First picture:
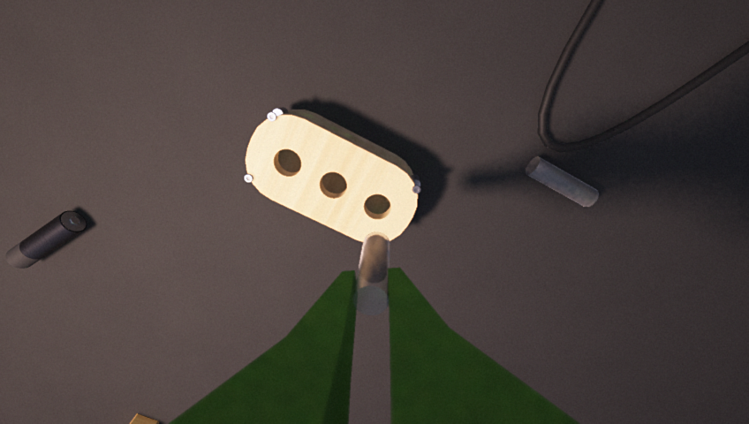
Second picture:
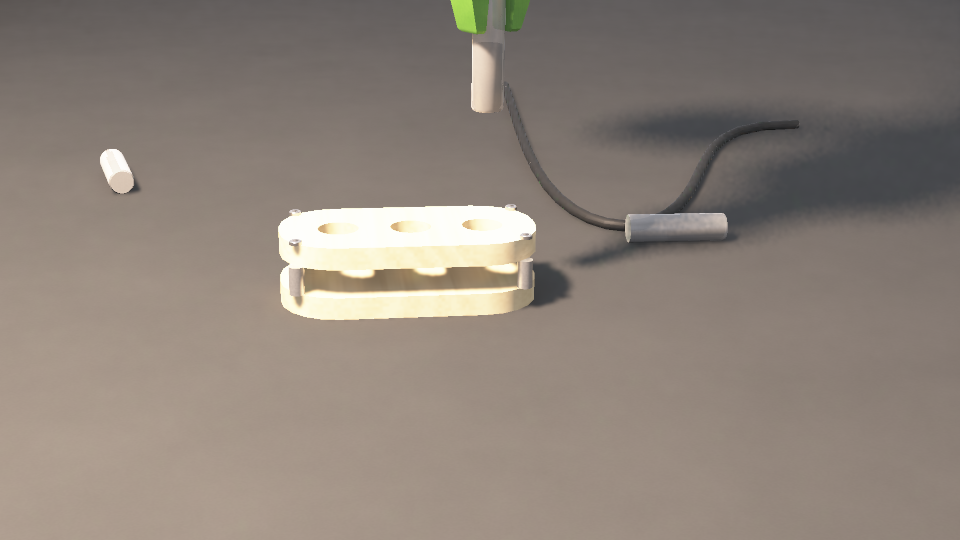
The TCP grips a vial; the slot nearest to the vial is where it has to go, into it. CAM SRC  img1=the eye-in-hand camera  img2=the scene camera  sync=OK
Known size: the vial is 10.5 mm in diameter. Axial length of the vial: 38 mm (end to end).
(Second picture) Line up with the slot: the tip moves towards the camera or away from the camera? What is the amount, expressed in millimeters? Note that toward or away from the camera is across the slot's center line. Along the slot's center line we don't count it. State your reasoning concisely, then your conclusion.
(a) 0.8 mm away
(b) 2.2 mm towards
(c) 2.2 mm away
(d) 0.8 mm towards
The second picture: tip at (487, 109), slot at (482, 224)
The first picture: tip at (376, 242), slot at (377, 207)
Let g be the gap along the axis, d the offset away from the second picture's camera, and s the offset to the right in the second picture
s ≈ 1.2 mm
In the second picture it looks 37.6 mm out along the axis: 0.95 g + 0.3 d = 37.6
In the first picture it looks 14.0 mm out along the axis: 0.36 g - 0.82 d + 0.44 s = 14.0
Solving: g = 39.3 mm, d = 0.8 mm
Answer: d
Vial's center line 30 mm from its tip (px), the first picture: (372, 286)
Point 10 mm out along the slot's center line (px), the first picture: (376, 214)
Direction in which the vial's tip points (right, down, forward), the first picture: [0.05, -0.38, 0.93]
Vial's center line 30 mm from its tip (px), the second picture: (488, 17)
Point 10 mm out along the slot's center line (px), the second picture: (482, 196)
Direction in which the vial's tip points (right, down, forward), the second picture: [-0.01, 0.94, 0.33]
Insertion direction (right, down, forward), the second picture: [-0.01, 0.94, 0.33]
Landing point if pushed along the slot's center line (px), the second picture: (485, 223)
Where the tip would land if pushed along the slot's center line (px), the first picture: (380, 206)
